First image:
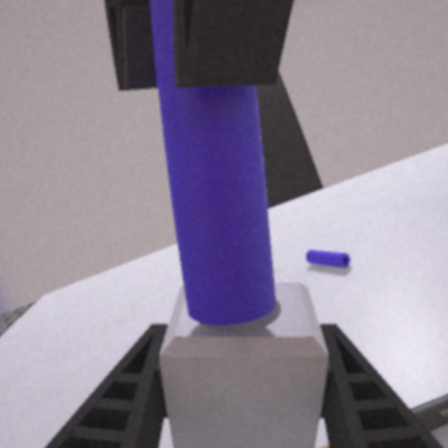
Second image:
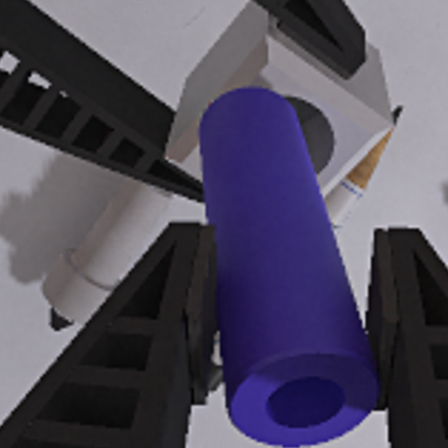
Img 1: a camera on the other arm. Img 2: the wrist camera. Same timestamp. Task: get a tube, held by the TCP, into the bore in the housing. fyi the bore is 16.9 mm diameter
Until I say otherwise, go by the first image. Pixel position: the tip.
(231, 306)
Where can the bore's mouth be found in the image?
(235, 307)
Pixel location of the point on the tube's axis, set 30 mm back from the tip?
(210, 124)
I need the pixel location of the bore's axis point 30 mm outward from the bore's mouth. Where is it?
(234, 143)
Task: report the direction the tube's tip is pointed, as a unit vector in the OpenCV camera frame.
[0.10, 0.97, 0.22]
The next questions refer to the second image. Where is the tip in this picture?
(249, 131)
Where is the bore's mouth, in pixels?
(280, 142)
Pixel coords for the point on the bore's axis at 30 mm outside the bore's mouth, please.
(274, 268)
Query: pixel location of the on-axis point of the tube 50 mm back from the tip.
(301, 384)
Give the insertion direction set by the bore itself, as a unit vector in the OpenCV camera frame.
[0.02, -0.41, 0.91]
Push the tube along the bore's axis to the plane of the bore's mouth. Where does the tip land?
(250, 118)
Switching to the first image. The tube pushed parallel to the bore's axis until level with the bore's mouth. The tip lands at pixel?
(232, 325)
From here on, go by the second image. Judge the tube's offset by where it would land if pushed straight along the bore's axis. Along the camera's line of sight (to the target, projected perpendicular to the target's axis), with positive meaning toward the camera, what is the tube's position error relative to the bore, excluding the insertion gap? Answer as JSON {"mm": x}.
{"mm": 3.8}
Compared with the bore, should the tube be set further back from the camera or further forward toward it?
Further back
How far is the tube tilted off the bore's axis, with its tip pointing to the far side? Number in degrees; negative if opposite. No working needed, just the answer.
1
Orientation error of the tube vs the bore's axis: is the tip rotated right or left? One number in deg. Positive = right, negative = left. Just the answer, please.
-9
